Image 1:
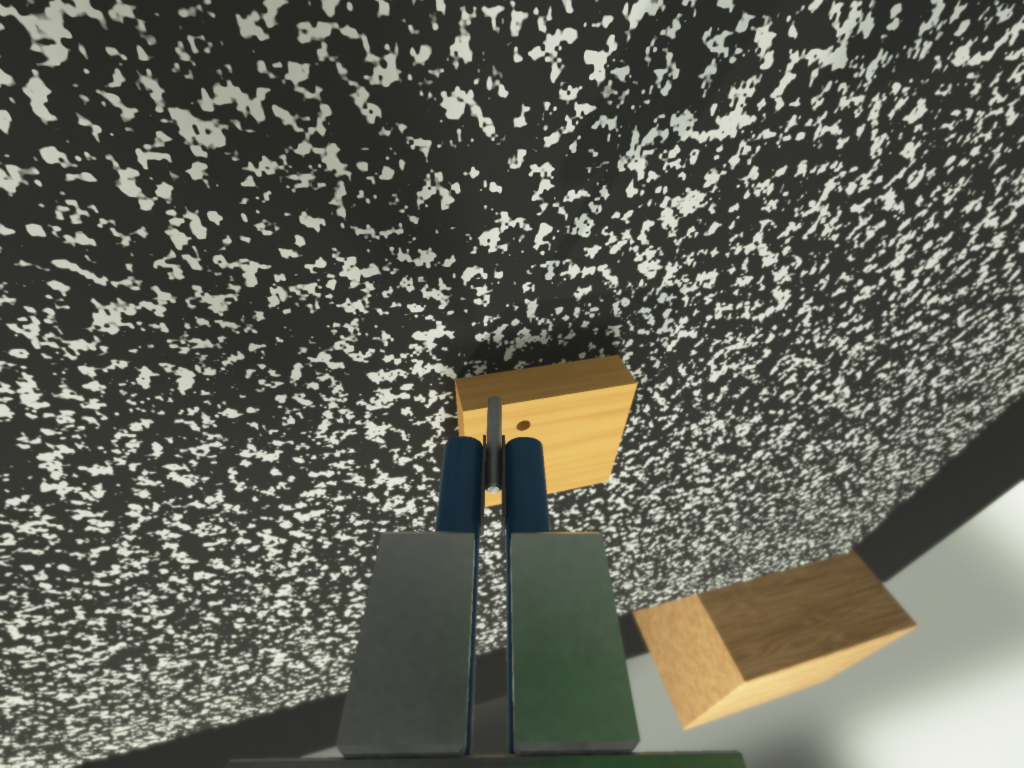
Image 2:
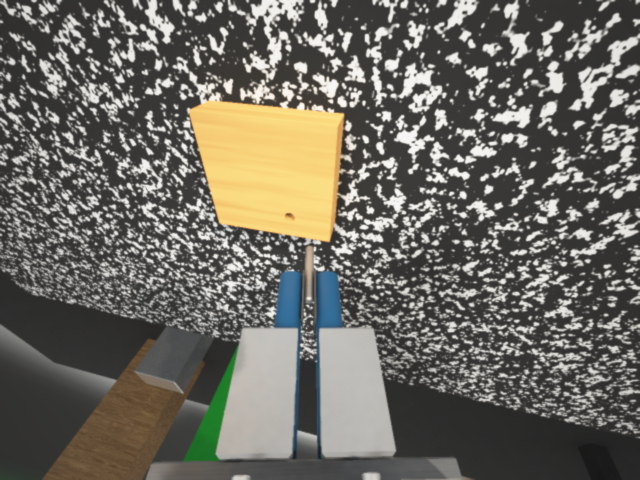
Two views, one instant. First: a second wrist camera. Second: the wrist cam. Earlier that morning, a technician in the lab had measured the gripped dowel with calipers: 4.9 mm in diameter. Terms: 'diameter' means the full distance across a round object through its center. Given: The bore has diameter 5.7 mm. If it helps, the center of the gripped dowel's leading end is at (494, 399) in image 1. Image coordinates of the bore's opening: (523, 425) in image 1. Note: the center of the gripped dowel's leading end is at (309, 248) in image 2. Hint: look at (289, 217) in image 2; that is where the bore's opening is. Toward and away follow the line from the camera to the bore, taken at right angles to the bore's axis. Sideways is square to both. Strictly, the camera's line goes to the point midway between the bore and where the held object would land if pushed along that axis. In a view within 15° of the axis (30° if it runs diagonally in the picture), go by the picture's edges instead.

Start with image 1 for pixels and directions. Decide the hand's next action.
Tilt the gripped dowel's back end 13° right and 4° to the far side, pivoting on its tip. Shift the gripped dowel 6.7 mm right and 21.0 mm to the far side. Then slide it straight in.
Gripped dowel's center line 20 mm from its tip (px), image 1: (494, 443)
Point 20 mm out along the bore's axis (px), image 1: (538, 467)
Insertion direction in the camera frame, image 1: [-0.25, -0.66, 0.71]
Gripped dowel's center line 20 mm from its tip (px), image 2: (309, 274)
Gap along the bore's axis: 2.1 mm
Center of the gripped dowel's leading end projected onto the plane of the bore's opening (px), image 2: (310, 245)
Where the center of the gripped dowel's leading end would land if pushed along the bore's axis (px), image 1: (493, 395)
